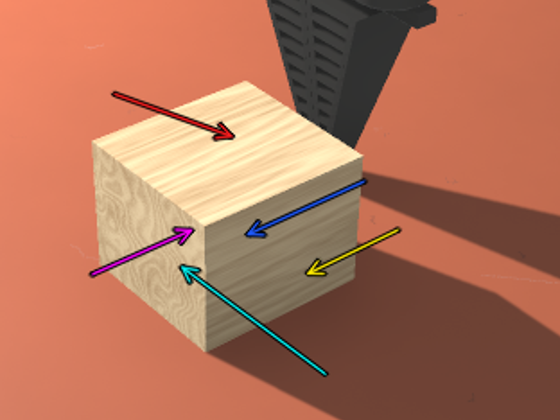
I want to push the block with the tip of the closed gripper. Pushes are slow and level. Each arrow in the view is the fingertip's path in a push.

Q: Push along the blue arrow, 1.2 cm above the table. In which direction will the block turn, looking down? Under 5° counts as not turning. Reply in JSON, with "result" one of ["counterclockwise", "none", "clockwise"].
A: {"result": "none"}
